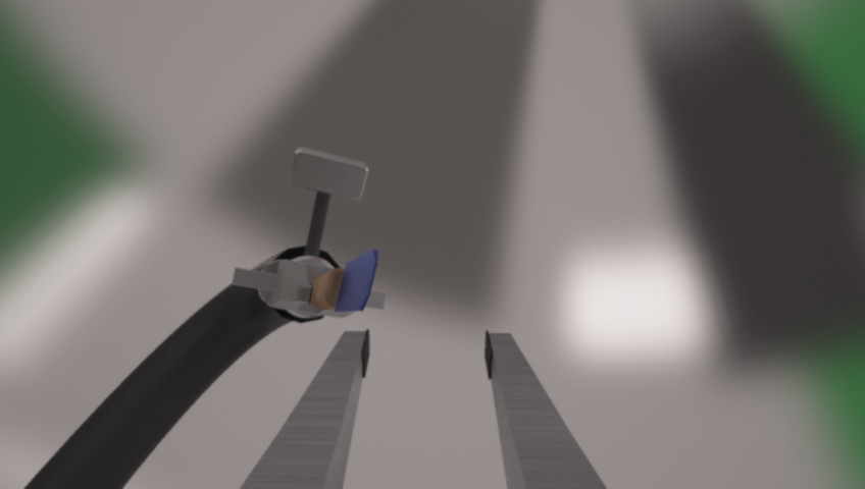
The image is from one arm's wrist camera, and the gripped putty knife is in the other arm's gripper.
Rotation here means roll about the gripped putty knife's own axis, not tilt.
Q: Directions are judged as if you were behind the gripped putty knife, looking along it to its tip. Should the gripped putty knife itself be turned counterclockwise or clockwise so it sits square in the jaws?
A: clockwise
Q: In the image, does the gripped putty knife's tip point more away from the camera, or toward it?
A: toward
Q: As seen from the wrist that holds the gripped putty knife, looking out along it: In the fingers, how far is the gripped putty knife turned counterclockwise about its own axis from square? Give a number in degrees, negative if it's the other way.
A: 4
